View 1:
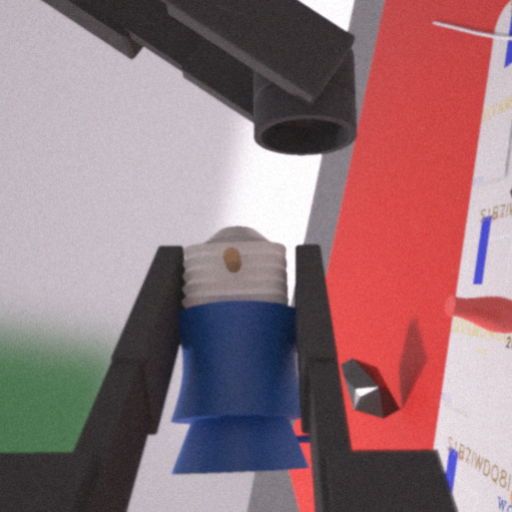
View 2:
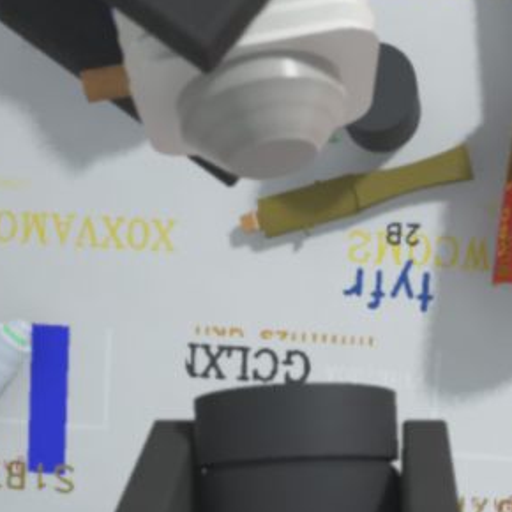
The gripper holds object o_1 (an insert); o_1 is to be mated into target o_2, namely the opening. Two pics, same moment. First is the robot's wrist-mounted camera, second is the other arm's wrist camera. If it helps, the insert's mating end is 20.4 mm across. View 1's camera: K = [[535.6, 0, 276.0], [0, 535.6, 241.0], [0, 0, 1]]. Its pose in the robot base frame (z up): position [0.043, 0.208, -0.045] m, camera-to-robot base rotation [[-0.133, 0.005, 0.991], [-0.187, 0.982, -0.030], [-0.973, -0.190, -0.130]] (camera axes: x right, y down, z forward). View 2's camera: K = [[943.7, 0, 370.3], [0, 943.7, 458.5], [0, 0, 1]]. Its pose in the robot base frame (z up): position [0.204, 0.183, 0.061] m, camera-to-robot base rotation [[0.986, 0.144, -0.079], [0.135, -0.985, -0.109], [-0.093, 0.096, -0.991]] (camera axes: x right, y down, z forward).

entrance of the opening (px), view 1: [305, 137]
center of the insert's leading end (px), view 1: [238, 234]
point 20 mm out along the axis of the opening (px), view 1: [306, 210]
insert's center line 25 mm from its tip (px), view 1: [239, 332]
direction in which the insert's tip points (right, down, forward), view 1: [-0.04, -0.93, 0.37]
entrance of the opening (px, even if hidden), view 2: [295, 398]
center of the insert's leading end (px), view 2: [274, 159]
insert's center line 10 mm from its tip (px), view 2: [255, 82]
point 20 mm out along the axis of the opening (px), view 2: [289, 254]
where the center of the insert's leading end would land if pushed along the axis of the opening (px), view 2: [283, 377]
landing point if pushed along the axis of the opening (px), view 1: [238, 136]

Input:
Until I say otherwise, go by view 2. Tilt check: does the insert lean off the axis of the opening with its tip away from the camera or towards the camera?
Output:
towards

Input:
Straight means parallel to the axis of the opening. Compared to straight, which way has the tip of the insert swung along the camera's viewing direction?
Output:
Toward the camera

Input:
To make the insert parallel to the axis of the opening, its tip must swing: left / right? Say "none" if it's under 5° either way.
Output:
left

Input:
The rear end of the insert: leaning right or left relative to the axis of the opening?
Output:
left

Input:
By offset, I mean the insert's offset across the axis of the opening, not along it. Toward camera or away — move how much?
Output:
17.5 mm away from the camera.

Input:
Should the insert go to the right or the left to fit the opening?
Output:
It should go to the right.
